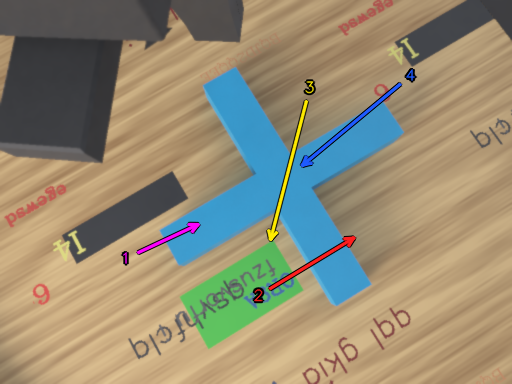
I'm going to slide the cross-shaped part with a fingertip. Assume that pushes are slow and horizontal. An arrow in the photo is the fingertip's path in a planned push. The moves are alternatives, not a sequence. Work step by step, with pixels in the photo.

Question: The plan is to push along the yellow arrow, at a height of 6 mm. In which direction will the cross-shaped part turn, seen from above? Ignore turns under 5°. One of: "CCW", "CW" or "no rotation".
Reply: Center of mass: (282, 183)
Path: (306, 101) to (270, 239)
Looking along the push, its line passes 1 mm left of the center of mass.
That leaves almost no lever to turn it.
Answer: no rotation

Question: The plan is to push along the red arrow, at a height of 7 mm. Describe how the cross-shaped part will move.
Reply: Center of mass: (282, 183)
Path: (270, 288) to (353, 238)
Looking along the push, its line passes 51 mm right of the center of mass.
Pushing on the right turns it counterclockwise.
Answer: It slides, and turns counterclockwise by about 25° (seen from above).
